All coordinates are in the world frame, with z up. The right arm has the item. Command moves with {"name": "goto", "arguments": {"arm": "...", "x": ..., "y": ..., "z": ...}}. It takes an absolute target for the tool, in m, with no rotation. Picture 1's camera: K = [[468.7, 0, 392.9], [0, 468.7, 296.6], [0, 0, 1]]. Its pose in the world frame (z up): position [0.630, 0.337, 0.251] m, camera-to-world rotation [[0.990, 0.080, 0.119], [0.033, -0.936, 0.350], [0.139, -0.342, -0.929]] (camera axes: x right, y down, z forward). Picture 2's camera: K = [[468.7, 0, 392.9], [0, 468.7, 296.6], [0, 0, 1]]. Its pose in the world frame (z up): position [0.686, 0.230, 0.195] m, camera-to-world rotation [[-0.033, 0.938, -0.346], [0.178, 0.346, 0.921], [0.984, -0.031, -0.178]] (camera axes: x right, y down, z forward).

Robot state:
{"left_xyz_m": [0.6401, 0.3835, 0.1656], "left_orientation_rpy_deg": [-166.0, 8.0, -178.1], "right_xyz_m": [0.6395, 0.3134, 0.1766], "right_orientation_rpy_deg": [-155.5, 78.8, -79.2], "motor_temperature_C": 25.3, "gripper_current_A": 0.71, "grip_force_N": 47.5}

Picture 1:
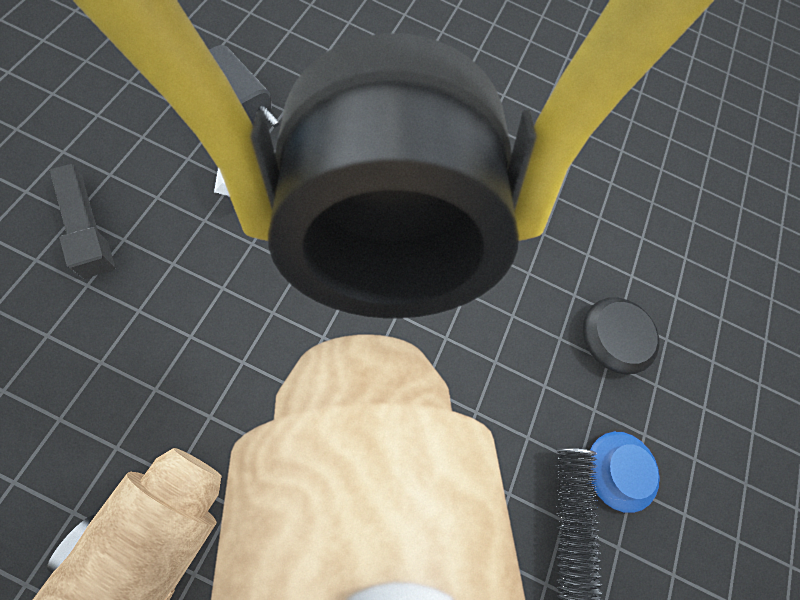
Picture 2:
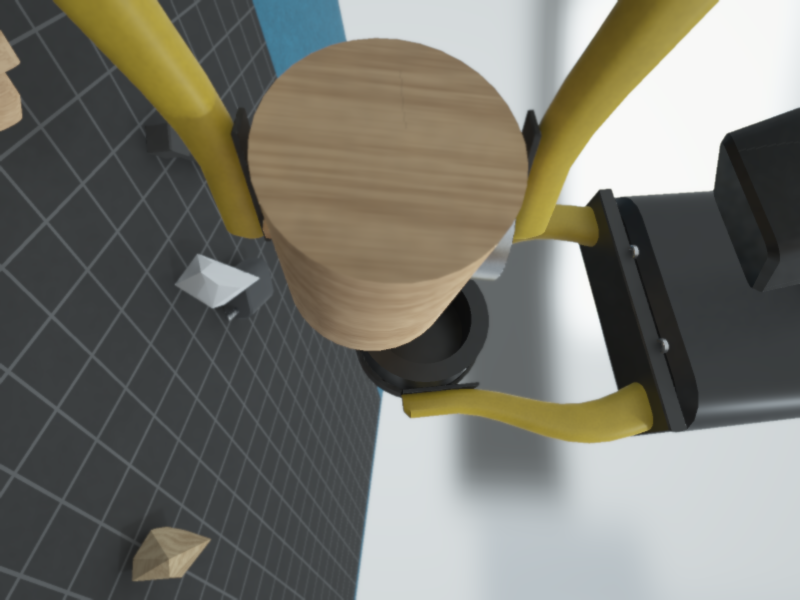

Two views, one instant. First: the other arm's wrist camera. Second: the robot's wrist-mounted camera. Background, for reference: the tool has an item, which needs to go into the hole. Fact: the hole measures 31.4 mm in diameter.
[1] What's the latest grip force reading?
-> 47.5 N
